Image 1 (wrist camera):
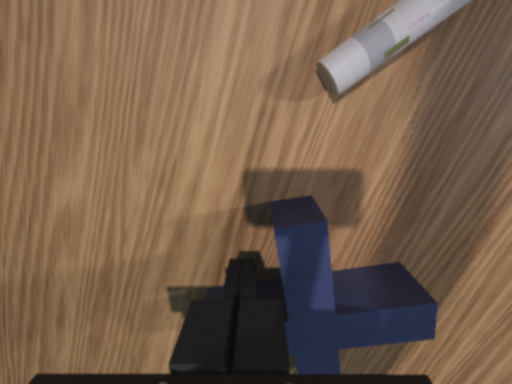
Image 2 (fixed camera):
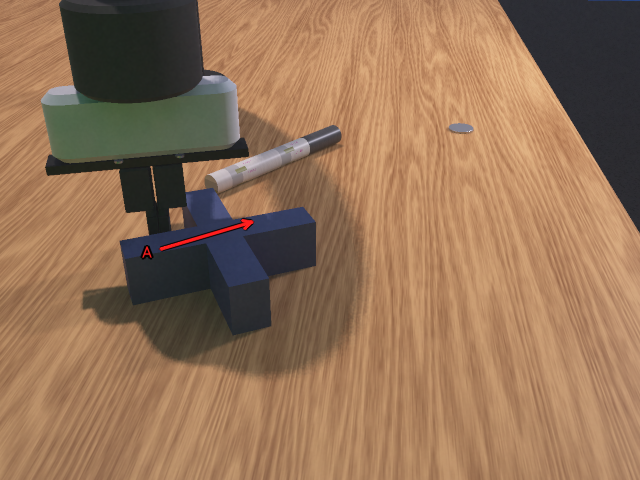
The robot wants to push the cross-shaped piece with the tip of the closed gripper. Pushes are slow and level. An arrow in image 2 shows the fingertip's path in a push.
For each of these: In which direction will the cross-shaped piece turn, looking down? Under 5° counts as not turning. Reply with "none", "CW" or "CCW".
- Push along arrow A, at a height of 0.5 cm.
CW
